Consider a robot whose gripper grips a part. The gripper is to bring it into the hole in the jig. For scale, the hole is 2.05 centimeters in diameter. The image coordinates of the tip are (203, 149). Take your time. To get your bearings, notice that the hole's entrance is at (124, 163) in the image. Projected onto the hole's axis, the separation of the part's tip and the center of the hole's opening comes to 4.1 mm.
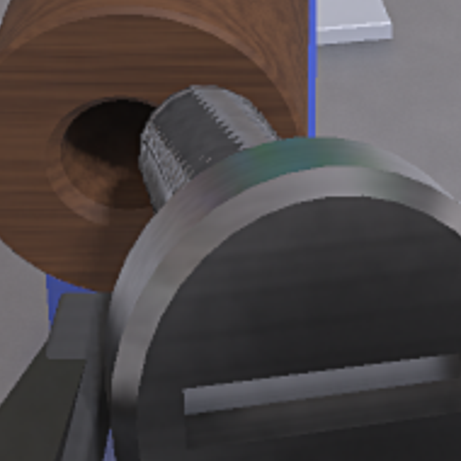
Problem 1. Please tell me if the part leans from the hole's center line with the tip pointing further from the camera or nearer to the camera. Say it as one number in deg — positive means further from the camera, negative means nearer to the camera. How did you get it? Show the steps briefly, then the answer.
Tip at (203, 149)
50 mm back along its center line: (258, 250)
If it were straight, that would be at (169, 413)
The difference has a component of 142.5 px nearer to the camera
At about 6.91 px/mm, that's 142.5 / 6.91 = 20.6 mm
Its rear end leans asin(20.6 / 50) = 24° that way, so its tip points further from the camera
=> 24
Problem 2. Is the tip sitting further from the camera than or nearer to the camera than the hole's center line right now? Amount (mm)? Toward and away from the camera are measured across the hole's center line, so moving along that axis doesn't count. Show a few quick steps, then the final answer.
Tip at (203, 149), hole at (124, 163)
Gap along the axis ≈ 4.1 mm
Pushed straight in, it lands at (206, 132)
Its miss has a component of 42.7 px nearer to the camera
Scale that way ≈ 5.45 px/mm
Offset = 42.7 / 5.45 = 7.8 mm
=> 7.8 mm nearer
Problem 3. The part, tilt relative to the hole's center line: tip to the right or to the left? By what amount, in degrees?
8 deg left
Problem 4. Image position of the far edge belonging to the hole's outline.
(115, 217)
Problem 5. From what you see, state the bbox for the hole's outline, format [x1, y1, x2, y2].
[58, 107, 189, 217]
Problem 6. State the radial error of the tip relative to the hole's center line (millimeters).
14.0
